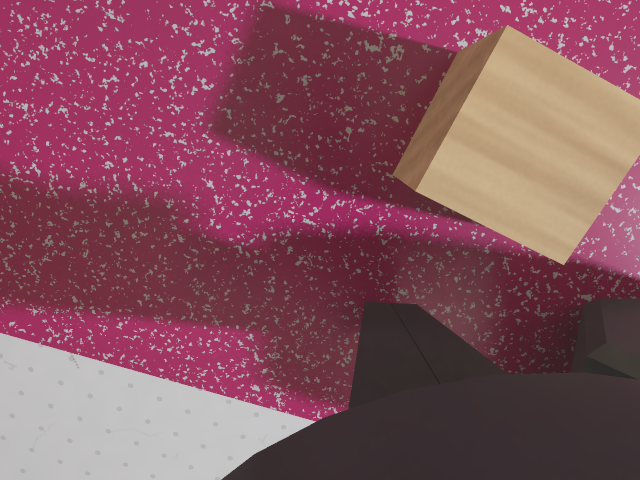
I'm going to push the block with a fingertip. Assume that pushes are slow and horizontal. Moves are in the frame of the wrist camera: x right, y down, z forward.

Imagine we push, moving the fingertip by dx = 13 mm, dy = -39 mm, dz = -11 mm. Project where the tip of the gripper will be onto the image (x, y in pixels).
(453, 167)

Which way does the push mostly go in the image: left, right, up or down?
up

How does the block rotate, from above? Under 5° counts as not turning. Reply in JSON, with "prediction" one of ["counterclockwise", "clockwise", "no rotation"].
{"prediction": "clockwise"}
